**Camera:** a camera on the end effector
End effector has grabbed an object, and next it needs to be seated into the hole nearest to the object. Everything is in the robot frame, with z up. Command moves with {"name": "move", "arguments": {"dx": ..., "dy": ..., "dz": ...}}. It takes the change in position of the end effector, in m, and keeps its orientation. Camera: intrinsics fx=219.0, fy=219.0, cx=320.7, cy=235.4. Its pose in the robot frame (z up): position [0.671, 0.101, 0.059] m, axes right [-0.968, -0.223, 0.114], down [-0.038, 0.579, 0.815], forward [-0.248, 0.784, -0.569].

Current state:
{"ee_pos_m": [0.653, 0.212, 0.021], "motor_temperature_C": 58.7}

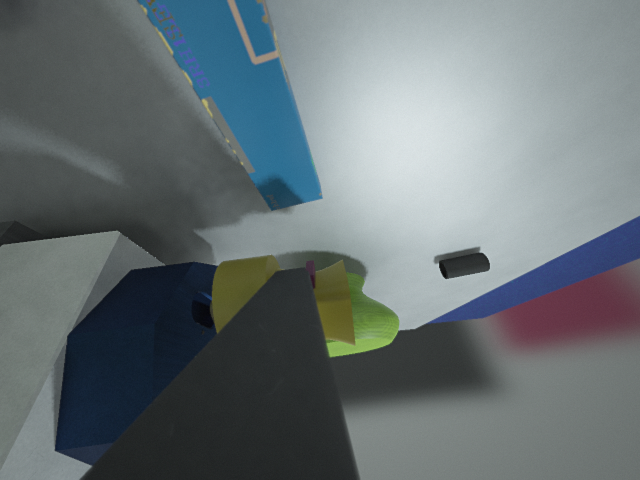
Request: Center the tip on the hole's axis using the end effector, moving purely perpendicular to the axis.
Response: {"name": "move", "arguments": {"dx": -0.002, "dy": 0.005, "dz": -0.006}}
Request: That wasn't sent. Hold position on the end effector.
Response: {"name": "move", "arguments": {"dx": 0.000, "dy": 0.000, "dz": 0.000}}
